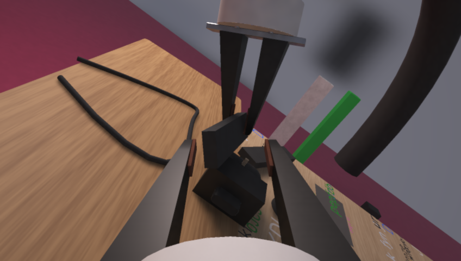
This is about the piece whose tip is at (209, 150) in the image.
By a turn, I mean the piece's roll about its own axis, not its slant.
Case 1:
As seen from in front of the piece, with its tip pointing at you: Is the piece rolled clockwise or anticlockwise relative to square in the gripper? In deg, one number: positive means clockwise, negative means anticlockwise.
-15
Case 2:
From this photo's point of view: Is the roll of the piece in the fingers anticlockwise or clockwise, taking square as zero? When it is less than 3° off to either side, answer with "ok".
Anticlockwise
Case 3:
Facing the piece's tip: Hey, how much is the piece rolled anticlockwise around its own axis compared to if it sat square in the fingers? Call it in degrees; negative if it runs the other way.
15
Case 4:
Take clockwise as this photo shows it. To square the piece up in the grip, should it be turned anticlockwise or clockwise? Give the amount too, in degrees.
Clockwise, 15°
